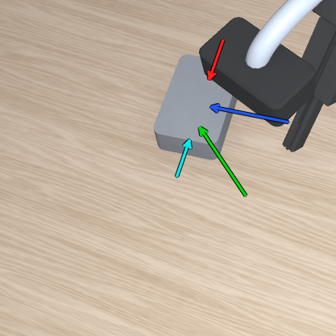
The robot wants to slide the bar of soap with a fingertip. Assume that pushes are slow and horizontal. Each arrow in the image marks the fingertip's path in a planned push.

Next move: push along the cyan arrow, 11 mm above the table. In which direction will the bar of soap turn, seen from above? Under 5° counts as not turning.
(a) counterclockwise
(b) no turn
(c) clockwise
b
